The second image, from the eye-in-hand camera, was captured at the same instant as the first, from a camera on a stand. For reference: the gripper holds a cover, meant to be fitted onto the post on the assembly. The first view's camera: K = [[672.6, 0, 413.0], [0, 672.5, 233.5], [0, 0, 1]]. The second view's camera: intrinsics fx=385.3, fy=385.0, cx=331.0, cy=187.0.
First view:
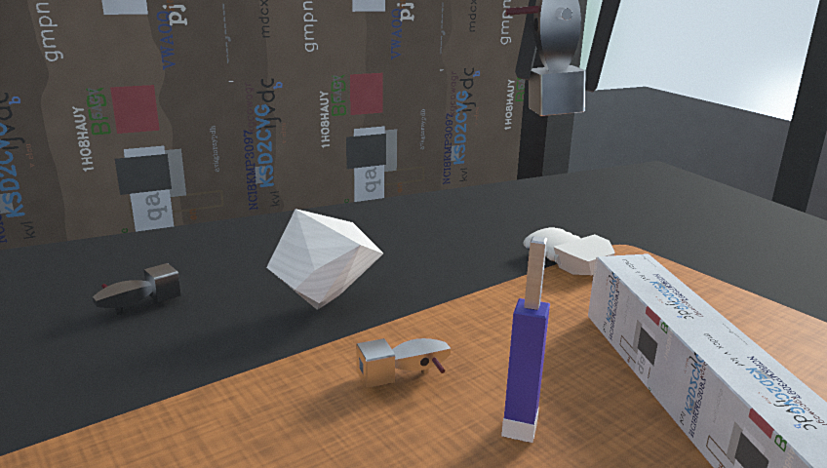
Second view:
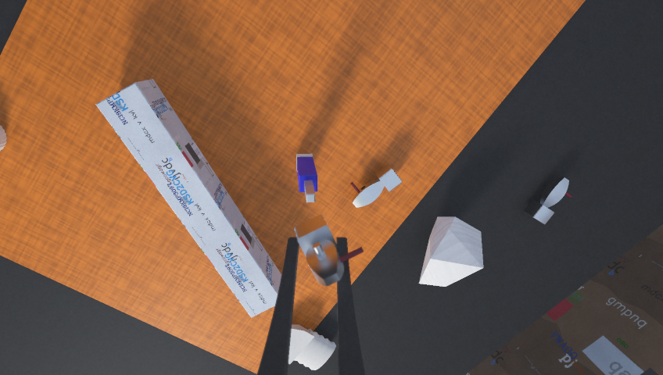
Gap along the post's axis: 44 mm
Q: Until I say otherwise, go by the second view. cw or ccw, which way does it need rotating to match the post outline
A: cw
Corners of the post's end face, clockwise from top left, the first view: [533, 236], [545, 237], [543, 241], [532, 240]
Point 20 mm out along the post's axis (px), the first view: [544, 182]
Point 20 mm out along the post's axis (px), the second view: [313, 212]
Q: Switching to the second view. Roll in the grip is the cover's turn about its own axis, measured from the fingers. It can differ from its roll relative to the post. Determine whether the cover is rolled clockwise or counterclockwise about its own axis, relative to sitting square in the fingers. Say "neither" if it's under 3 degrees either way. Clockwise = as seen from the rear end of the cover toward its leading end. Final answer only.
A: Counterclockwise
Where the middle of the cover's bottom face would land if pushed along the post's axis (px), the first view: [542, 239]
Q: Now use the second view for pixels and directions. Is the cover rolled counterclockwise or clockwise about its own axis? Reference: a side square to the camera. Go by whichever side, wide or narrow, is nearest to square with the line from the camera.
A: Counterclockwise
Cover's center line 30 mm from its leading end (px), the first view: [556, 10]
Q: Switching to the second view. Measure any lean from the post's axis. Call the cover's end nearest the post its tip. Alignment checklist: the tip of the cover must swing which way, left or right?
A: right
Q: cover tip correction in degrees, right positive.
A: 5
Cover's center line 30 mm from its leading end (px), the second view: [326, 265]
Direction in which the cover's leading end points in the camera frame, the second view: [-0.20, -0.32, 0.93]
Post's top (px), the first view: [538, 238]
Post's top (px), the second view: [310, 198]
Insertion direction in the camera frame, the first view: [-0.02, 0.92, 0.38]
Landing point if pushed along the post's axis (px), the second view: [308, 198]
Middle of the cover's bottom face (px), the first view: [556, 110]
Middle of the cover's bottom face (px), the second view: [313, 232]
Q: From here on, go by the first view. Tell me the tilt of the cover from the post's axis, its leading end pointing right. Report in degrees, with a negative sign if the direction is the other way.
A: +5
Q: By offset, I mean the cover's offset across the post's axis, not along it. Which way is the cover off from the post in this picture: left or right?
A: right
